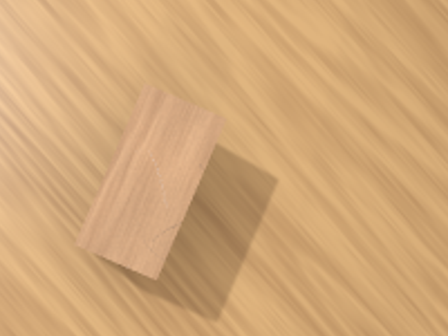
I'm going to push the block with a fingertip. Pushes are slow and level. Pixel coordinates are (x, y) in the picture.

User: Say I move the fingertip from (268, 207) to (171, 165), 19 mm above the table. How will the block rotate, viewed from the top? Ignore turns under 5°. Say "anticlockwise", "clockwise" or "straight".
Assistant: anticlockwise
